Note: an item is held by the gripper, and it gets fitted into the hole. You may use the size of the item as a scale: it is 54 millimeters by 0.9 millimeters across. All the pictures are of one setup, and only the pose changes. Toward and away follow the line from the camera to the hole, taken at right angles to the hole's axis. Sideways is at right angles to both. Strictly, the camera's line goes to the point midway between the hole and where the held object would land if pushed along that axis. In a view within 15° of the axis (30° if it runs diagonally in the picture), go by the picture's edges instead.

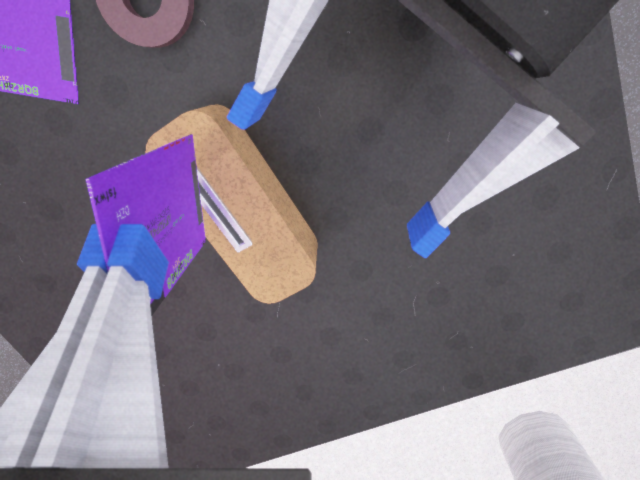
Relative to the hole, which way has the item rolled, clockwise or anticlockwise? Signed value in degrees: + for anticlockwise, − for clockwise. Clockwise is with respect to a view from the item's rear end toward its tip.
-31.5

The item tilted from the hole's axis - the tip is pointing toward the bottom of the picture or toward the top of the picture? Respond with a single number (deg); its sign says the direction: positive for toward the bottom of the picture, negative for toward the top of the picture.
0.6

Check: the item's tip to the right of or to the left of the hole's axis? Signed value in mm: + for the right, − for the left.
-3

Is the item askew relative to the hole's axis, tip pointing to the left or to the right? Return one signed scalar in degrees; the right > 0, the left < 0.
-0.9

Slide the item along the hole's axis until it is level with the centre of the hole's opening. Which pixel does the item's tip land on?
(200, 189)

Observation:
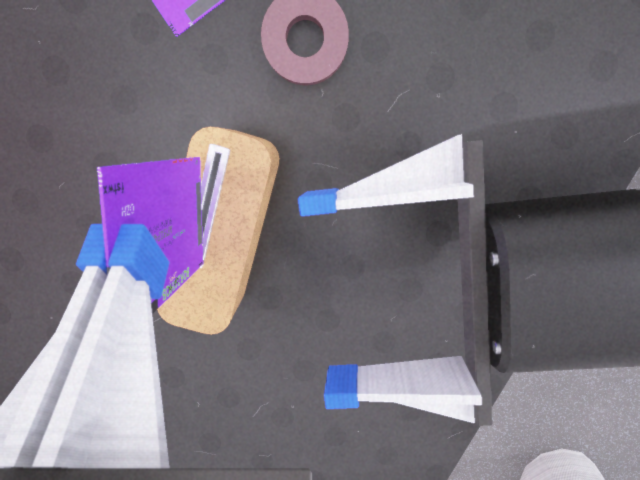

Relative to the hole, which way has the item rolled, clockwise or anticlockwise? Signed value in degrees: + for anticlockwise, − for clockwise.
14.0

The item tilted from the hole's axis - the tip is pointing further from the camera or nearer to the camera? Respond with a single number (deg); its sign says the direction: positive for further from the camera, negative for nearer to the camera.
0.0

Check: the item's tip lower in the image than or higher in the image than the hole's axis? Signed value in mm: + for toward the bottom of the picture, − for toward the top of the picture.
1

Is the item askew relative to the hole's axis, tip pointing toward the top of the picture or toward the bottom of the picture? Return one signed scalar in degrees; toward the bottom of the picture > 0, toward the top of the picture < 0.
0.0

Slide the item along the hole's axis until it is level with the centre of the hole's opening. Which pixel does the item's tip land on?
(201, 211)

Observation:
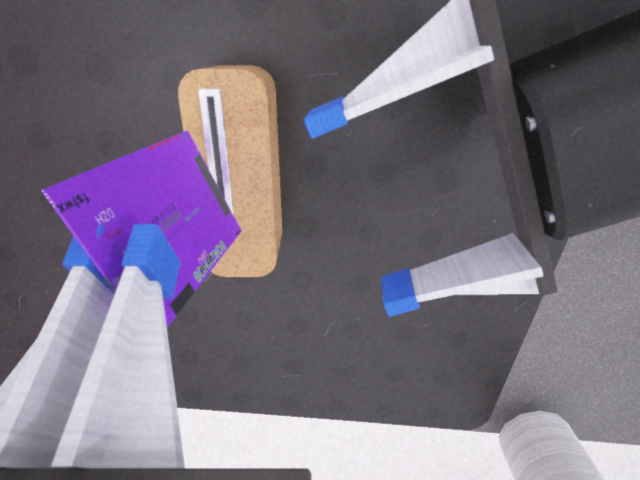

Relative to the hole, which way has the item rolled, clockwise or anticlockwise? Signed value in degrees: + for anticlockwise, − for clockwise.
23.2

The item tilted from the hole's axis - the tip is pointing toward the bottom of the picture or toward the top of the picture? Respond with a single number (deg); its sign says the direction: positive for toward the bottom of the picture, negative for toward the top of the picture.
0.2

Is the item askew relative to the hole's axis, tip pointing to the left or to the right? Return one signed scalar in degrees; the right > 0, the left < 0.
8.1

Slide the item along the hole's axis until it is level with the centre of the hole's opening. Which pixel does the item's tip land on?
(218, 180)

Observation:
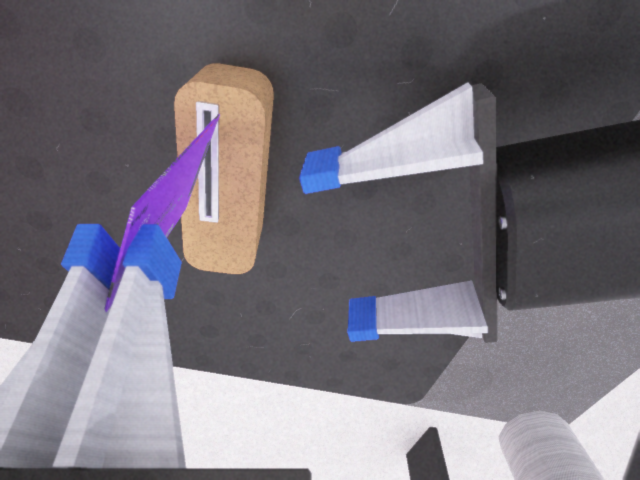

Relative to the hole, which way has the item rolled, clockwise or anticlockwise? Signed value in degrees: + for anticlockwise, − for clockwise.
-18.1

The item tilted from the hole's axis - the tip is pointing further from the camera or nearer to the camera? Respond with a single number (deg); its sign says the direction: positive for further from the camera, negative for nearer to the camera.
0.9

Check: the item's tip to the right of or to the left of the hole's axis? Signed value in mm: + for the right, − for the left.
-3

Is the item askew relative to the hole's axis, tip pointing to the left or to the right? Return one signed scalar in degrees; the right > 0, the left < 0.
3.0

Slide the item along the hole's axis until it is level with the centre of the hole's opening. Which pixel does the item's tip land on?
(202, 161)

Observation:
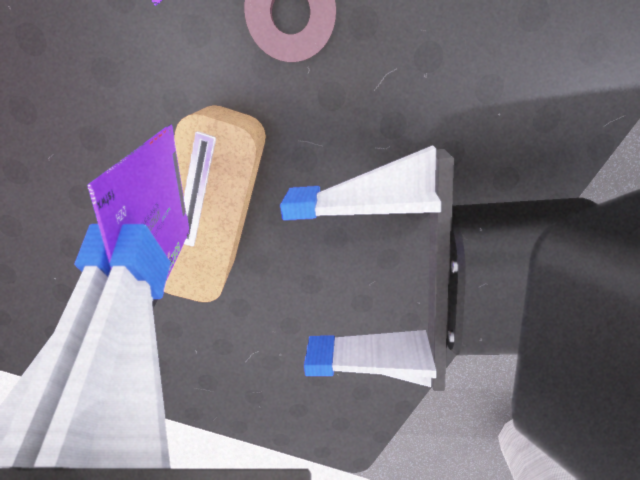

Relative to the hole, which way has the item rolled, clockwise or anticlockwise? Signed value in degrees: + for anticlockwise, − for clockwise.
17.8

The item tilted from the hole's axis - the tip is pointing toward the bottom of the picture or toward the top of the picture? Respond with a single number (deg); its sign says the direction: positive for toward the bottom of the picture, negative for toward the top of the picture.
-1.2

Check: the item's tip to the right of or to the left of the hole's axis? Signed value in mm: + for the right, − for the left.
-2

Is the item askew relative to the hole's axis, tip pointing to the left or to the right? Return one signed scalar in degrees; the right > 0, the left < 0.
-5.6

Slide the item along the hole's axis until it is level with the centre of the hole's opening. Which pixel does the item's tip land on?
(187, 174)

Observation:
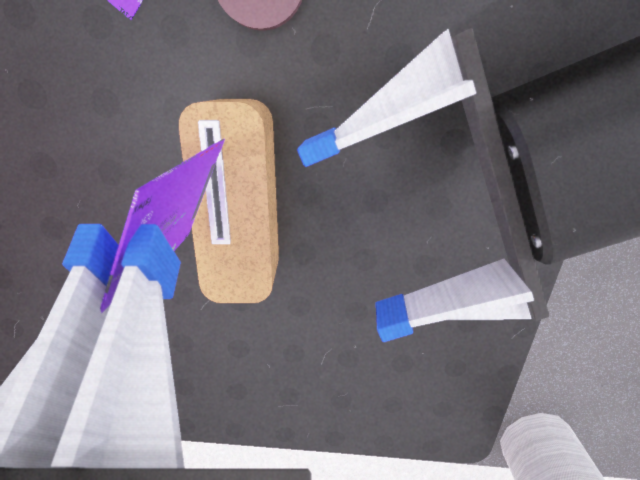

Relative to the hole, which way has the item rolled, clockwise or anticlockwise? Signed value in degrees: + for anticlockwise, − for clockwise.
-26.1

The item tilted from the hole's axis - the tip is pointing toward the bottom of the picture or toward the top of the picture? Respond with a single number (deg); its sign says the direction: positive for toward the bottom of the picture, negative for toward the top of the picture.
-1.6

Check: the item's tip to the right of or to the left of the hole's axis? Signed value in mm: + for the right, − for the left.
-4

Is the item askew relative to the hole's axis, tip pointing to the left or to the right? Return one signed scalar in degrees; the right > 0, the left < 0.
2.2

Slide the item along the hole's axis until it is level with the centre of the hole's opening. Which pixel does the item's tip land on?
(207, 187)

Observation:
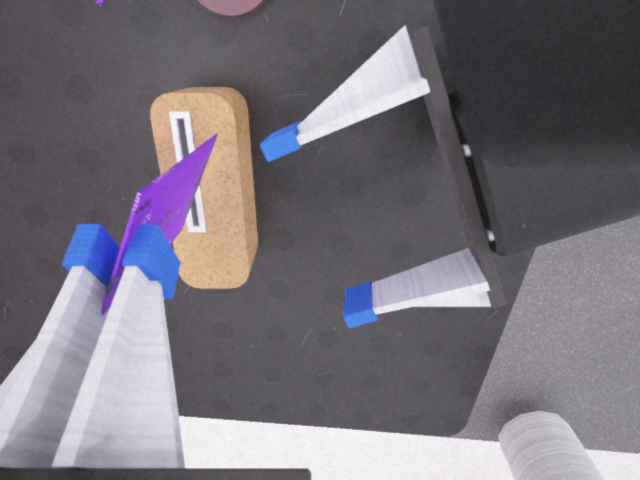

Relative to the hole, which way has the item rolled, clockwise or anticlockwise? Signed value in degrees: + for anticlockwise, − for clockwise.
-26.4

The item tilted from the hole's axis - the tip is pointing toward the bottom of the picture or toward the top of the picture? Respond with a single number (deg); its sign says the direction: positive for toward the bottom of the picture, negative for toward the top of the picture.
0.0

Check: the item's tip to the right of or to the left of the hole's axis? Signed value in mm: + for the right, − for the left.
8

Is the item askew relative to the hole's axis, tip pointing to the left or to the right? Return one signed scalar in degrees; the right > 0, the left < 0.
0.0

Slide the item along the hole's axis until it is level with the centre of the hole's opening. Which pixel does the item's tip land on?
(203, 178)

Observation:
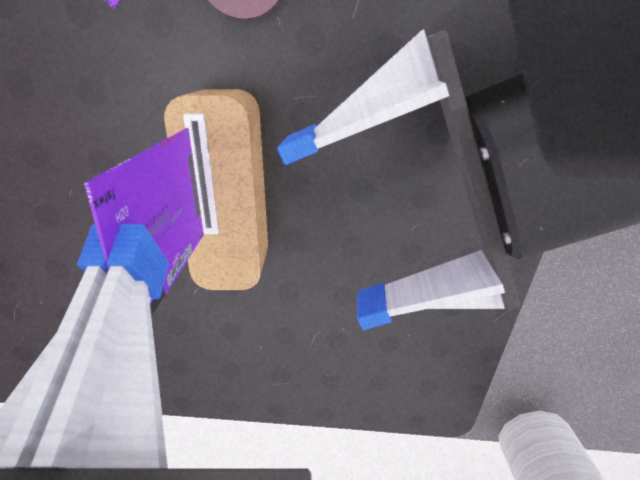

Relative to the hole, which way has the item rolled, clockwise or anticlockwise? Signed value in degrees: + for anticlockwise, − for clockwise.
0.0

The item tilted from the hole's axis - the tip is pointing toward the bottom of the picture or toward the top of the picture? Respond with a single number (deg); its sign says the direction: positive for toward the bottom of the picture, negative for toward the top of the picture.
0.0

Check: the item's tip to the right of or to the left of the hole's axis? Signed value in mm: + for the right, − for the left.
0

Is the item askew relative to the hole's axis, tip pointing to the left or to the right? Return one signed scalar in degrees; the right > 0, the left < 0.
0.0

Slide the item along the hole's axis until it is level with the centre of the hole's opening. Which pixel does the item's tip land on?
(201, 178)
